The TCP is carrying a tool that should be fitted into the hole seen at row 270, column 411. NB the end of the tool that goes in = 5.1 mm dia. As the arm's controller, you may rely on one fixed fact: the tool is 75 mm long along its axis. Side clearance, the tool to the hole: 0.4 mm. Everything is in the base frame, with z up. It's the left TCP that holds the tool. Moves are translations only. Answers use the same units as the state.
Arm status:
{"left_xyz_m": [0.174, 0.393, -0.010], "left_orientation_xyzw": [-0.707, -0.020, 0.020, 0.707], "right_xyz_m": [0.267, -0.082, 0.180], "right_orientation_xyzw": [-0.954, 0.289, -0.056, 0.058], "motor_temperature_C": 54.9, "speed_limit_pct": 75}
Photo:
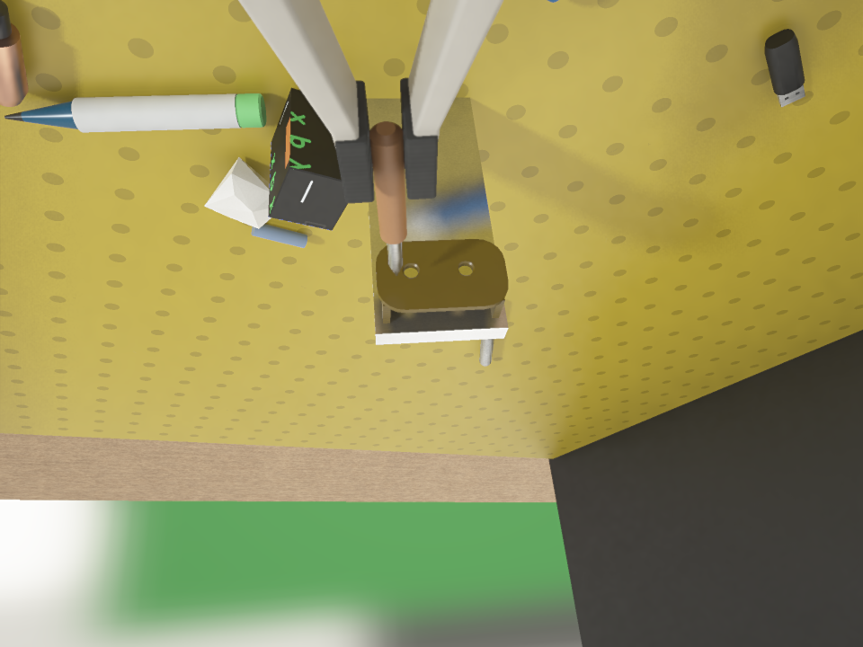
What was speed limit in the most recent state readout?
75%

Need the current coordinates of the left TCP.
[0.174, 0.393, -0.010]

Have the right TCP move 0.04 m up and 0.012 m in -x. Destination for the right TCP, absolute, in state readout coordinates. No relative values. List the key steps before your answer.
Now at [0.267, -0.082, 0.180]
Move by [-0.012, 0.000, 0.040]
x: 0.267 - 0.012 = 0.255
y: -0.082 + 0.000 = -0.082
z: 0.180 + 0.040 = 0.220
=> [0.255, -0.082, 0.220]
